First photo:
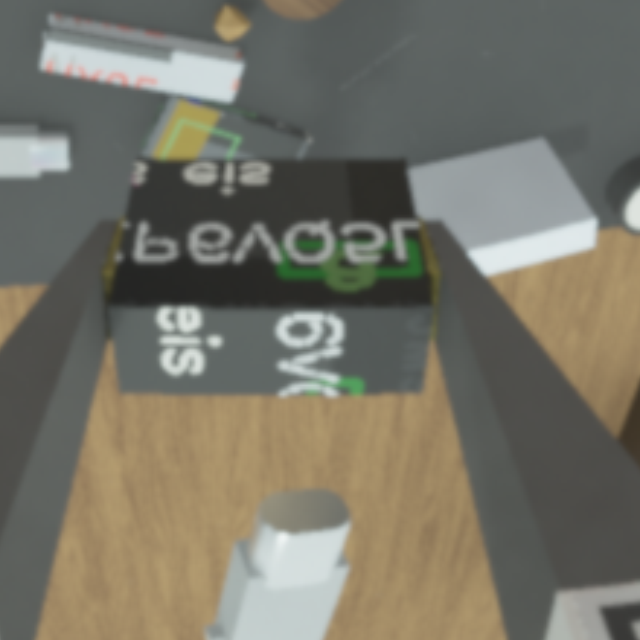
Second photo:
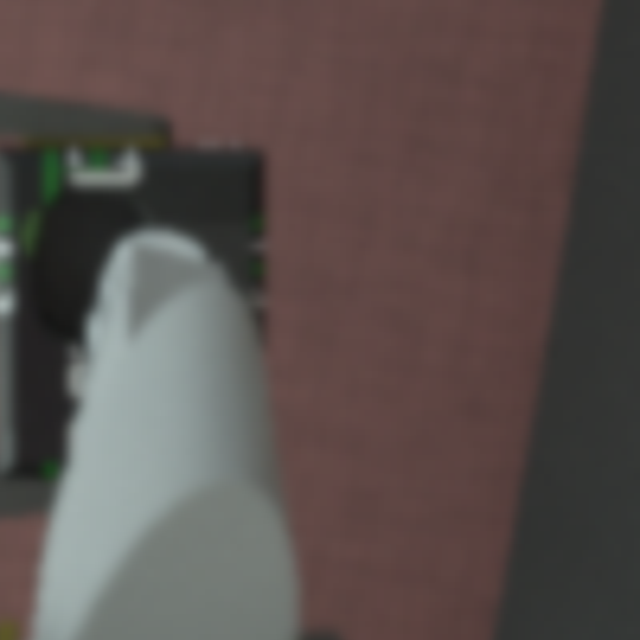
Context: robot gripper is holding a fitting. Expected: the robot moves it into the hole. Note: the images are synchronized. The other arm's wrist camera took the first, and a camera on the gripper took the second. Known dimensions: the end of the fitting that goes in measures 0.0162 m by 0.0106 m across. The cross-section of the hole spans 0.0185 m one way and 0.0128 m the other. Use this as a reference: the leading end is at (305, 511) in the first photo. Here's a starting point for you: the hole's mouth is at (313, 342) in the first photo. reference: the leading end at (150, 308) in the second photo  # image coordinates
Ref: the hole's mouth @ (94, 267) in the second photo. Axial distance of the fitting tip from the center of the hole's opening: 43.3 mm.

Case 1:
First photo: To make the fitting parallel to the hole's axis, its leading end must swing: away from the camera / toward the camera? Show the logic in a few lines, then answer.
Leading end at (305, 511)
30 mm back along its center line: (274, 611)
If it were straight, that would be at (301, 599)
The difference has a component of 14.1 px toward the camera
At about 4.33 px/mm, that's 14.1 / 4.33 = 3.3 mm
Its back end leans asin(3.3 / 30) = 6° that way, so its leading end points away from the camera
Answer: toward
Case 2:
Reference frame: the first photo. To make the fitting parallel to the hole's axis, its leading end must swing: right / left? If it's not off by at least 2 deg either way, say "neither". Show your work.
Leading end at (305, 511)
30 mm back along its center line: (274, 611)
If it were straight, that would be at (301, 599)
The difference has a component of 26.1 px left
At about 5.29 px/mm, that's 26.1 / 5.29 = 4.9 mm
Its back end leans asin(4.9 / 30) = 9° that way, so its leading end points right
Answer: left
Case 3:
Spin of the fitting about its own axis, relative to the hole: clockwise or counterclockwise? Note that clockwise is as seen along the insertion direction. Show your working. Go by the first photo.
Across its leading end, its midline runs from (262, 515) to (347, 506)
Matched to the hole, that would run from (260, 506) to (349, 515)
So it's rolled about 16° clockwise
Answer: clockwise
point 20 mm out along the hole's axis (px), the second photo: (108, 284)
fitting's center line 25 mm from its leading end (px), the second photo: (149, 387)
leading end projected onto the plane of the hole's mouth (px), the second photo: (114, 267)
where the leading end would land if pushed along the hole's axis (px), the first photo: (312, 331)
